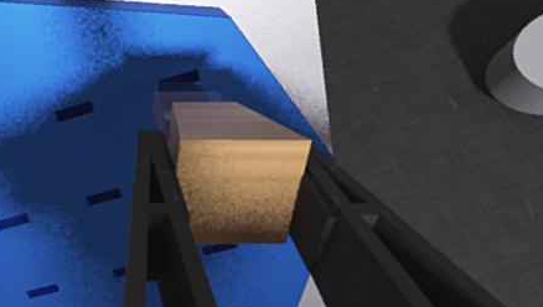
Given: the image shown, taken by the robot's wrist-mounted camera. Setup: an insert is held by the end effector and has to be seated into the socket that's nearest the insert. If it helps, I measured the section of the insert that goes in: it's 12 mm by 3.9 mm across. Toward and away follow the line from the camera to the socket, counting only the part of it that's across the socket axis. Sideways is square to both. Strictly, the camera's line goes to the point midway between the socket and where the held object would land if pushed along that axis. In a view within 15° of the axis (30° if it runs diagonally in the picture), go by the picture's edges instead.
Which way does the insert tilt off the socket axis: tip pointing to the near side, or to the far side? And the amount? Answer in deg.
0.0 deg

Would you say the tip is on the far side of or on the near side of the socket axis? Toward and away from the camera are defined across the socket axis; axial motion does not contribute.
near side

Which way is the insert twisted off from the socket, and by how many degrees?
Clockwise, 18.5°

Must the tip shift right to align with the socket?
yes

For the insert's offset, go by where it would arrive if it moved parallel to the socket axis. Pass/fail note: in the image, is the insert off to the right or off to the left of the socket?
Off to the left

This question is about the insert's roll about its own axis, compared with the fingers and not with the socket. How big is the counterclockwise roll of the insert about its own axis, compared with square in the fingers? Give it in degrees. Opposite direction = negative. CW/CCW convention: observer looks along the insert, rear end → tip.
0.0
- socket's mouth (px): (179, 81)
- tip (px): (176, 86)
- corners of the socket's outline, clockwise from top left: (159, 81), (197, 69), (200, 81), (162, 92)

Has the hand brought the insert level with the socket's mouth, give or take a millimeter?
no
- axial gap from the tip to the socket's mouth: 9.5 mm
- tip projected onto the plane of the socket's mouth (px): (170, 75)
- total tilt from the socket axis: 0.0 deg
